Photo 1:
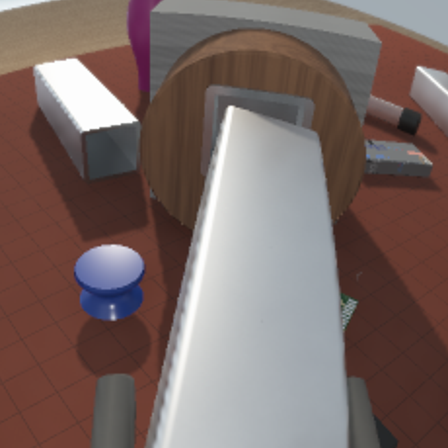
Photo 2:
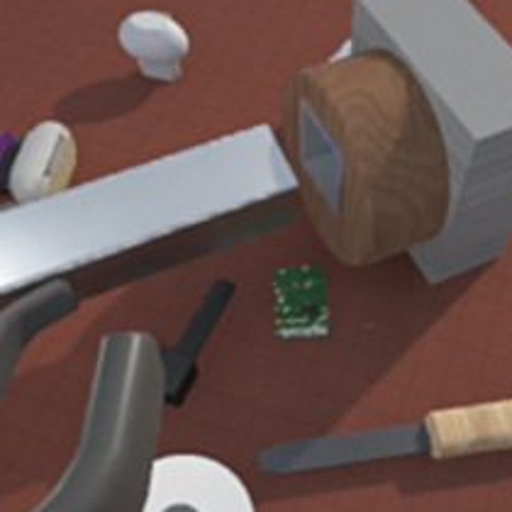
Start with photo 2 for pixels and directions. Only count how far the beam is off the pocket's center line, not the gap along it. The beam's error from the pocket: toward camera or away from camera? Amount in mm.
Toward camera, 3.0 mm.
